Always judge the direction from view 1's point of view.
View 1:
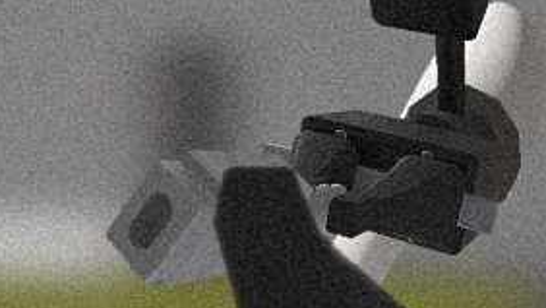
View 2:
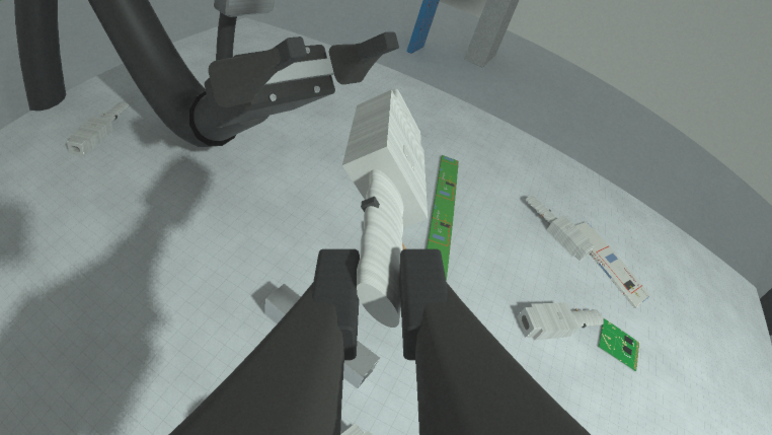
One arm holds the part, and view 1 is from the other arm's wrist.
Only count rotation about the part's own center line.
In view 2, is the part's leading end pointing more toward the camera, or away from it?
Away
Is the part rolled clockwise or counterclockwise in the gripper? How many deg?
Clockwise, 27°
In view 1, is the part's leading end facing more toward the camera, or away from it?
Toward
